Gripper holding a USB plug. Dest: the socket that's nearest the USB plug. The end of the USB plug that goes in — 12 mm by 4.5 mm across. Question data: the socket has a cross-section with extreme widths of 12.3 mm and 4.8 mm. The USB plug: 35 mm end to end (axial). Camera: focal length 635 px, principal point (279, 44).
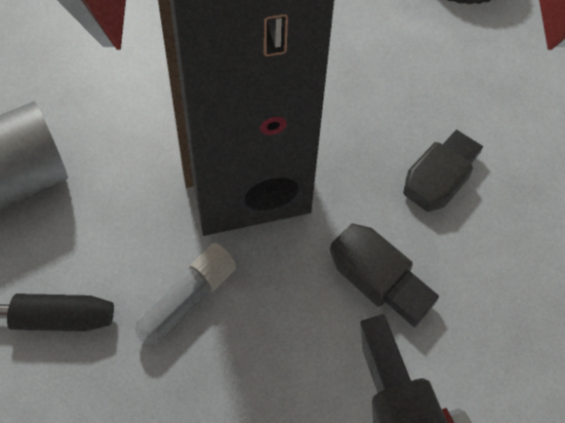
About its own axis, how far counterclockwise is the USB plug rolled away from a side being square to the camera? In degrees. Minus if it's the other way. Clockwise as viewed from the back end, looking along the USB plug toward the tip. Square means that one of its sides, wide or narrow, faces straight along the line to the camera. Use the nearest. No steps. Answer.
-7
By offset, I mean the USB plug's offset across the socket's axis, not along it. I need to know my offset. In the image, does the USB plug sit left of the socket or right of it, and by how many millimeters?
Left of it, 1.3 mm
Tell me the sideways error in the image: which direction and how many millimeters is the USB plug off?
Left, 1.3 mm
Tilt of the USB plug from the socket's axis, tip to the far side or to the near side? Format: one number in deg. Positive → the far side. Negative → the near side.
4
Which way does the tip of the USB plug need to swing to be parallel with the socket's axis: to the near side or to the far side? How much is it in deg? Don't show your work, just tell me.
Near side, 4°
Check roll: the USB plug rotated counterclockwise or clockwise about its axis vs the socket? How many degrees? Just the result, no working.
Counterclockwise, 8°
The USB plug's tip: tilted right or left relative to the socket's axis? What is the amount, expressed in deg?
Left, 1°
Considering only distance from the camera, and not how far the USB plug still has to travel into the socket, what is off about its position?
It is too far from the camera
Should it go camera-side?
Yes.
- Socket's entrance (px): (275, 35)
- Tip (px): (372, 331)
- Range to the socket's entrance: 15.8 cm
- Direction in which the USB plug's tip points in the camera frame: [-0.25, -0.63, 0.74]
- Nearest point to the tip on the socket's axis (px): (376, 320)
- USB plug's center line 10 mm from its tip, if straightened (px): (393, 392)
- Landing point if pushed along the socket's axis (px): (275, 49)
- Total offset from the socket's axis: 4.7 mm
